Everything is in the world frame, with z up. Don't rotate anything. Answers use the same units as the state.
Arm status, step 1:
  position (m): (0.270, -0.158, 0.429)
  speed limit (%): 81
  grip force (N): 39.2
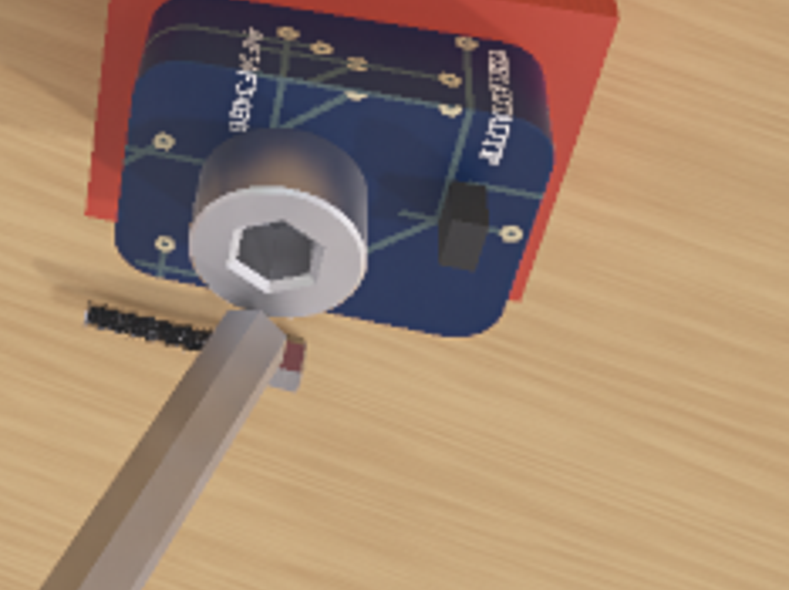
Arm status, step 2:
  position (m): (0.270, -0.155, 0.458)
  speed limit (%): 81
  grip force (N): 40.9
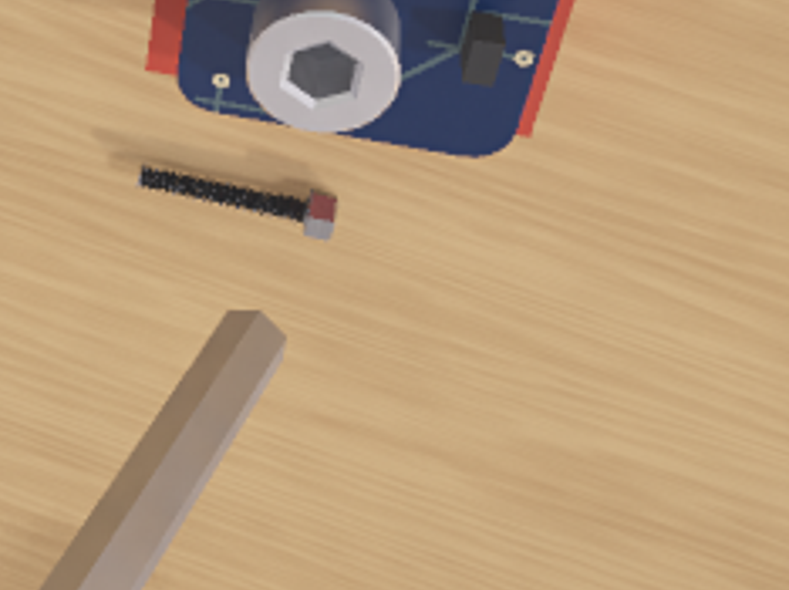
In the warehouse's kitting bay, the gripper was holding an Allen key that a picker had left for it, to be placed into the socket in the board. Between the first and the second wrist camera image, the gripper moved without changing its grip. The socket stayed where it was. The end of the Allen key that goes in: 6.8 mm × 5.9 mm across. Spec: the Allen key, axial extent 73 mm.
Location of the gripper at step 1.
(0.270, -0.158, 0.429)

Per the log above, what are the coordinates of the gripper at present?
(0.270, -0.155, 0.458)

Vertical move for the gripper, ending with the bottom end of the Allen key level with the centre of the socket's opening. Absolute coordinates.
(0.270, -0.155, 0.428)
